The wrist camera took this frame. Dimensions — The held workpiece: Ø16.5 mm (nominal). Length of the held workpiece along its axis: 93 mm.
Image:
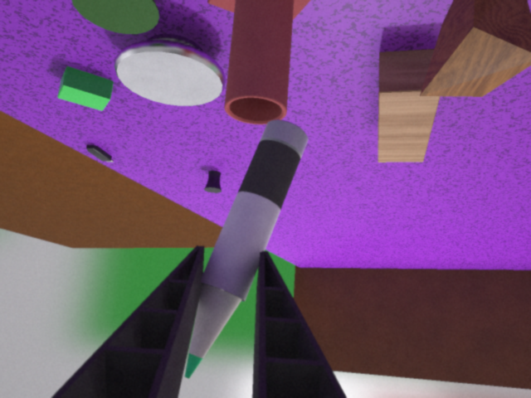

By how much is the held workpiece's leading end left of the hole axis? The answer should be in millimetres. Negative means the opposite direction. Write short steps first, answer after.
Leading end at (288, 130), hole at (255, 111)
Gap along the axis ≈ 19.6 mm
Pushed straight in, it lands at (291, 83)
Its miss has a component of 33.4 px right
Scale that way ≈ 2.44 px/mm
Offset = 33.4 / 2.44 = 13.7 mm
So: -13.7

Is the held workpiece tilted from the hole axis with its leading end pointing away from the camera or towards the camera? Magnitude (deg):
1° away

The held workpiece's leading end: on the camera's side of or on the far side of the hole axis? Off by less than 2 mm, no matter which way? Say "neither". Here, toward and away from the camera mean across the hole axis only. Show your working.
Leading end at (288, 130), hole at (255, 111)
Gap along the axis ≈ 19.6 mm
Pushed straight in, it lands at (291, 83)
Its miss has a component of 29.9 px towards the camera
Scale that way ≈ 1.18 px/mm
Offset = 29.9 / 1.18 = 25.3 mm
So: Camera's side

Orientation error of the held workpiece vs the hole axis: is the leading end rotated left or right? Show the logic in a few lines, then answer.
Leading end at (288, 130)
50 mm back along its center line: (237, 253)
If it were straight, that would be at (279, 263)
The difference has a component of 42.8 px left
At about 2.91 px/mm, that's 42.8 / 2.91 = 14.7 mm
Its rear end leans asin(14.7 / 50) = 17° that way, so its leading end points right
So: Right

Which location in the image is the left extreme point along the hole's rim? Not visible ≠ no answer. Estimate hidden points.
(229, 109)

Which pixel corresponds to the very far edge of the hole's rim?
(255, 122)

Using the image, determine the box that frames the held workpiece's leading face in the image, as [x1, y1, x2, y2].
[270, 119, 306, 141]

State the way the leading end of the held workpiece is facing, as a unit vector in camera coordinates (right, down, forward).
[0.36, -0.89, 0.29]

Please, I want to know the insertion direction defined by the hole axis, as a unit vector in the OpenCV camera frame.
[0.07, -0.96, 0.28]
